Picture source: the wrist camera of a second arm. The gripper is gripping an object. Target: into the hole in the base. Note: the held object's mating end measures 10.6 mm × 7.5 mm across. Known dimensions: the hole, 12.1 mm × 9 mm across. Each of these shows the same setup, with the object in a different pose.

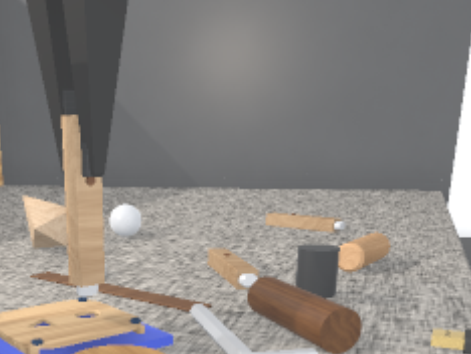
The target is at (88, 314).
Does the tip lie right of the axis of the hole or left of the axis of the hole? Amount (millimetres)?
0.0 mm

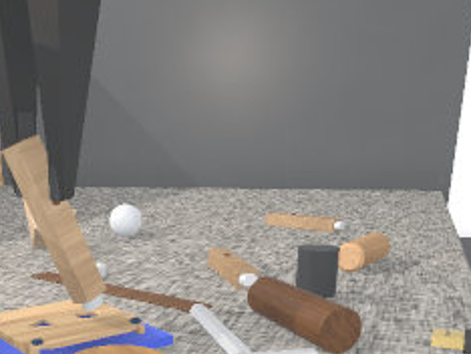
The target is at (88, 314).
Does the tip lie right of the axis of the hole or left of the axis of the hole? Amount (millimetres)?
3.1 mm right

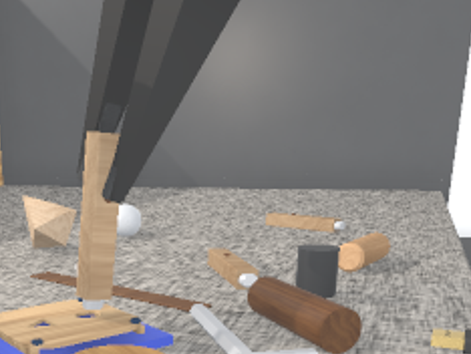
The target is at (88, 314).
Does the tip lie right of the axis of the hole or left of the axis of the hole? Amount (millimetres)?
2.1 mm right

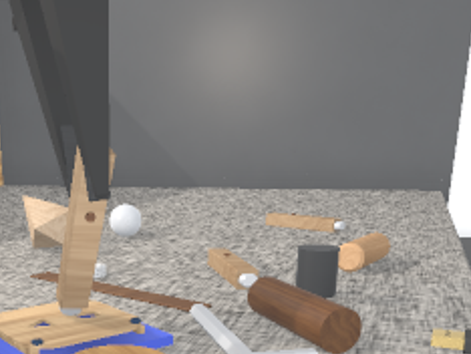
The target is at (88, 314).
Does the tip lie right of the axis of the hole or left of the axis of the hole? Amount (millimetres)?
8.4 mm left

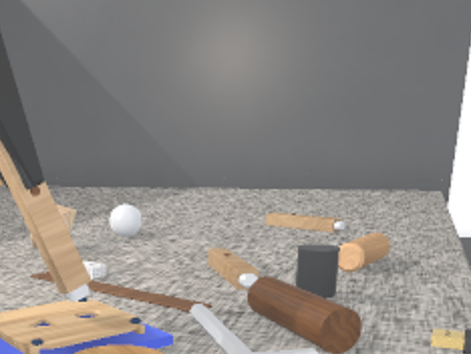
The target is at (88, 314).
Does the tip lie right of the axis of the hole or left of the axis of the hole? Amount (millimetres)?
3.1 mm left
